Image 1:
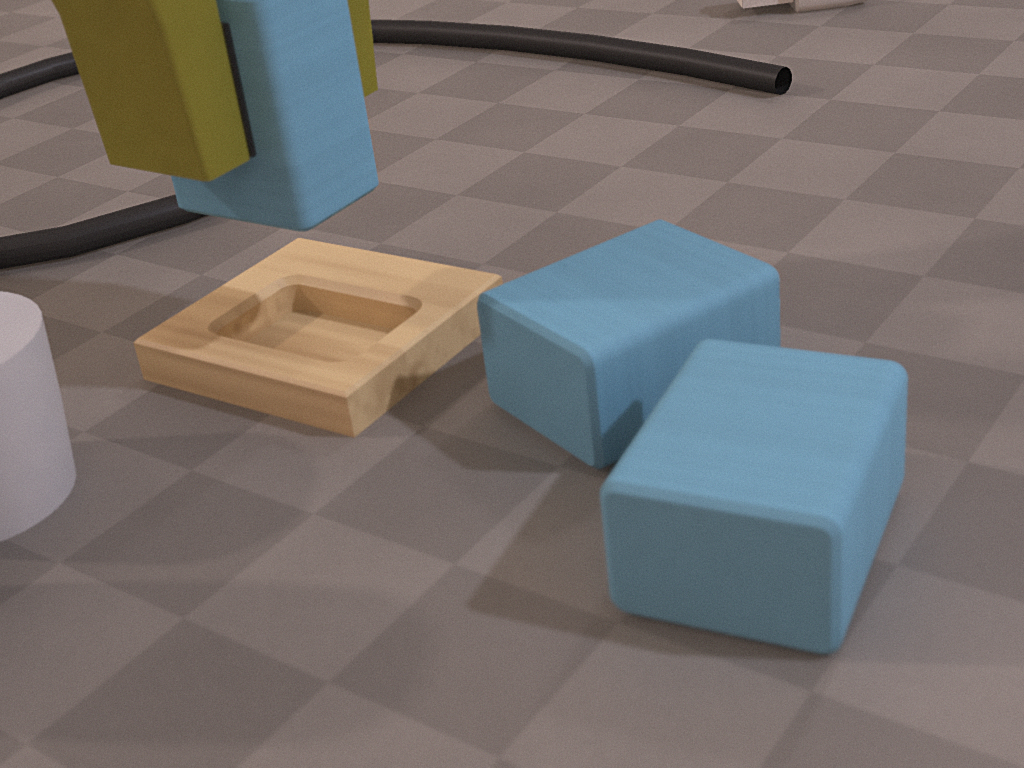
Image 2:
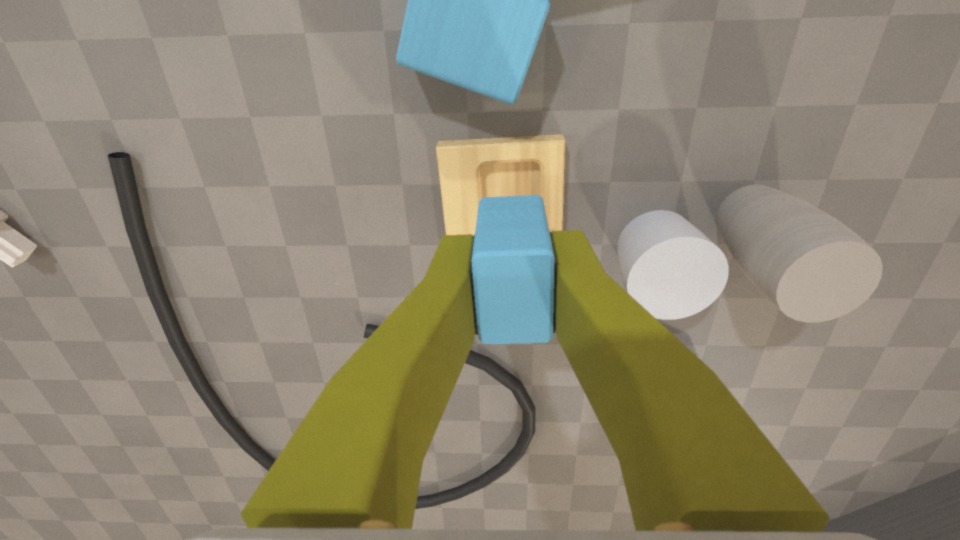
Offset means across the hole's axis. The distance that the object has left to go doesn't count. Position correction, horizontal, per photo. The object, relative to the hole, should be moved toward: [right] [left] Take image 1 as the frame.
Right

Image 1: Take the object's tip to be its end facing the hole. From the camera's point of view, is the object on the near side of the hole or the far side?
The far side.

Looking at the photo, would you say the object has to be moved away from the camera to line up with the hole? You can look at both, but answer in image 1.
No

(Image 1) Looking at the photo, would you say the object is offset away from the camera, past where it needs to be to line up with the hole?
Yes
